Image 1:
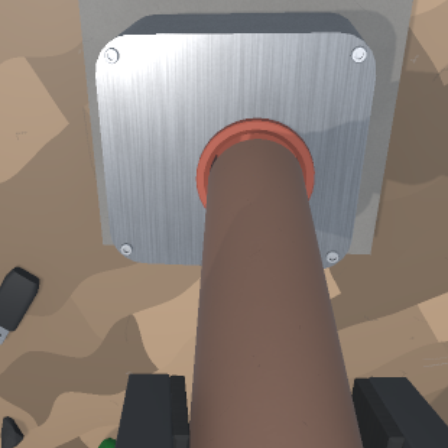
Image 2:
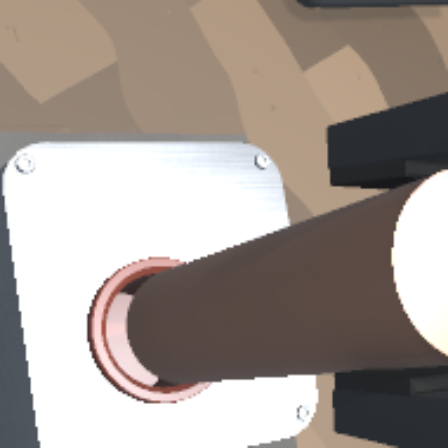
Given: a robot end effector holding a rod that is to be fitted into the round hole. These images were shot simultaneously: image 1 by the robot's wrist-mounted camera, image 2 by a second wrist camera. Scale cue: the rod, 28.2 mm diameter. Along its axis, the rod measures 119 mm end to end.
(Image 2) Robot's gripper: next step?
Swing the rod's tail end 2 degrees up in the image and 4 degrees farther from the camera, pivoting on its tip. Shift the rod 0.06 cm up in the image and 0.15 cm closer to the camera. Then guide it straight in.
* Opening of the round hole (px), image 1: [254, 180]
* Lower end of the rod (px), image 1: [255, 185]
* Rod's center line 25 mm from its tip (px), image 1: [257, 225]
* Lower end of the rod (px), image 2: [184, 325]
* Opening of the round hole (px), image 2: [165, 329]
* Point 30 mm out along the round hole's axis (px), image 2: [218, 310]
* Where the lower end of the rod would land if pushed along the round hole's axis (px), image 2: [172, 329]
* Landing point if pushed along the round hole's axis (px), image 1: [255, 175]

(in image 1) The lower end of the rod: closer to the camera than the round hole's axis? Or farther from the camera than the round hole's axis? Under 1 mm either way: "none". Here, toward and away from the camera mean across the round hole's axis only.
Closer

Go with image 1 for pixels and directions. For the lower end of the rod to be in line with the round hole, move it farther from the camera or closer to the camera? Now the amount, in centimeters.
0.16 cm farther

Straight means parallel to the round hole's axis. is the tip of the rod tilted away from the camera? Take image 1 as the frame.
no

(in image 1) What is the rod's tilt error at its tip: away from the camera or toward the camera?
The tip is off by 4° toward the camera.
